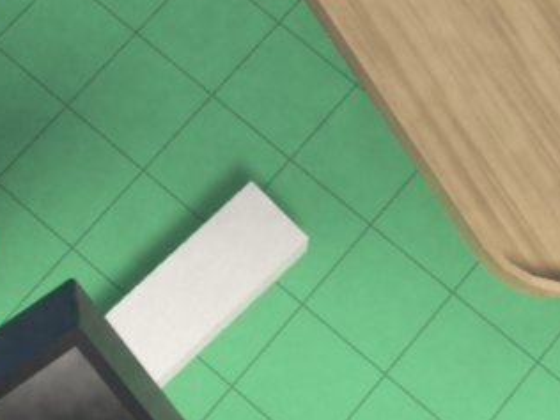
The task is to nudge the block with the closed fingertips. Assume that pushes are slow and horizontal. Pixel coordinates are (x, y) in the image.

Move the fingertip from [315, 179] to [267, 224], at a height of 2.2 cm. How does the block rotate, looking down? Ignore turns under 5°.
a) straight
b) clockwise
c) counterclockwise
a
